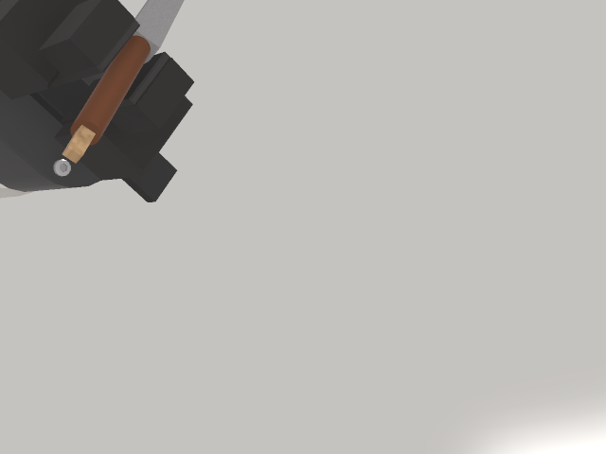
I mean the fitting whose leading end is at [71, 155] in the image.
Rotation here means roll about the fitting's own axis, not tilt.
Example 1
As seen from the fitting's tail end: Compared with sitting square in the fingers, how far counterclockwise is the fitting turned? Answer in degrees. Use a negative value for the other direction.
-15
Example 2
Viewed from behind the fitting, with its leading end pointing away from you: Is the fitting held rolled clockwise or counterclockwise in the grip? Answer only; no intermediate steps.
clockwise
